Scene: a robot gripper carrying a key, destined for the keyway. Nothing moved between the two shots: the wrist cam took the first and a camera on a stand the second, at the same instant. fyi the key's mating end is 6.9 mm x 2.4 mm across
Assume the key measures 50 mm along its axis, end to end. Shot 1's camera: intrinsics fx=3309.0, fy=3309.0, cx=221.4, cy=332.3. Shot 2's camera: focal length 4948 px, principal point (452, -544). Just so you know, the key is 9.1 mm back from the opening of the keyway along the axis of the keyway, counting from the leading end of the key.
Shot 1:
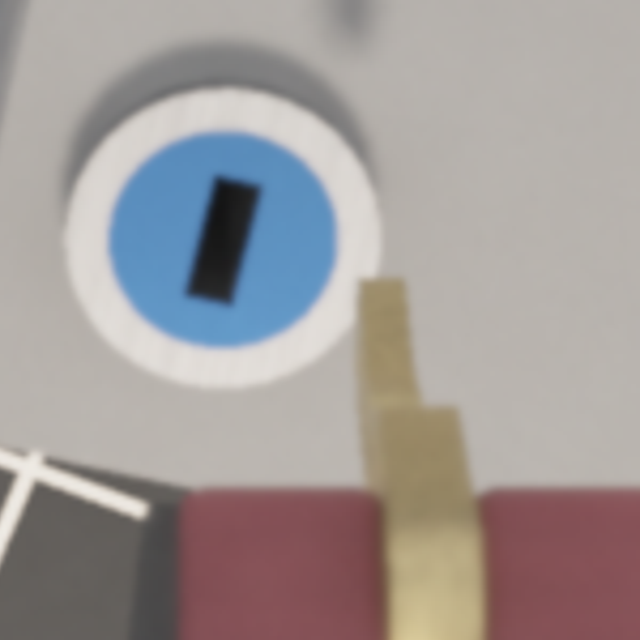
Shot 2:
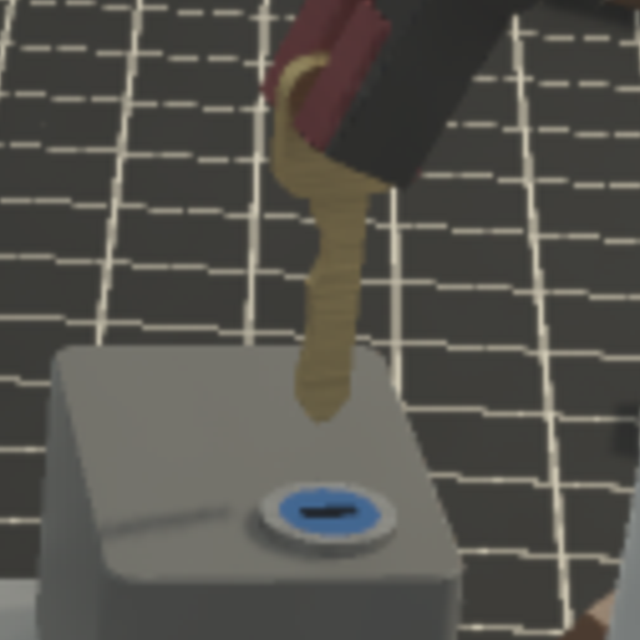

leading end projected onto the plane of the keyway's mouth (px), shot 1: (366, 258)
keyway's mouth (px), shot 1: (223, 240)
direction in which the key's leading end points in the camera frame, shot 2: [-0.09, 0.96, 0.26]

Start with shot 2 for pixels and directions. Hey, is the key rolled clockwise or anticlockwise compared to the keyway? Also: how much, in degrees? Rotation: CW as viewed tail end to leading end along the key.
anticlockwise, 14°
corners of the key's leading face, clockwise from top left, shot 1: (354, 296), (400, 296), (400, 333), (354, 333)
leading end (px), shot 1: (377, 315)
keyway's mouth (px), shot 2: (329, 512)
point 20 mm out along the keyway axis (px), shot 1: (233, 372)

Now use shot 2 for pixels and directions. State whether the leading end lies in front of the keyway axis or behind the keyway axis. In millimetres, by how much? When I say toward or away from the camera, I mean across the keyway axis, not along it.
behind, 8 mm

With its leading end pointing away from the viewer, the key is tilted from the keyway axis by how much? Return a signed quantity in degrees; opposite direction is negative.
1

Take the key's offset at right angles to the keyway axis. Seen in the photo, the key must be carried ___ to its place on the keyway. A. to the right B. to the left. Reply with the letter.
A
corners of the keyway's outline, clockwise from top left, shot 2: (298, 507), (355, 506), (359, 517), (302, 517)
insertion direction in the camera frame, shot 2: [-0.08, 0.97, 0.24]
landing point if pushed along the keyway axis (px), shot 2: (313, 483)
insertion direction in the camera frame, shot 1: [-0.02, -0.35, 0.94]
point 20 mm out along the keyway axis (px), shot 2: (340, 366)
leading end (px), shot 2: (318, 418)
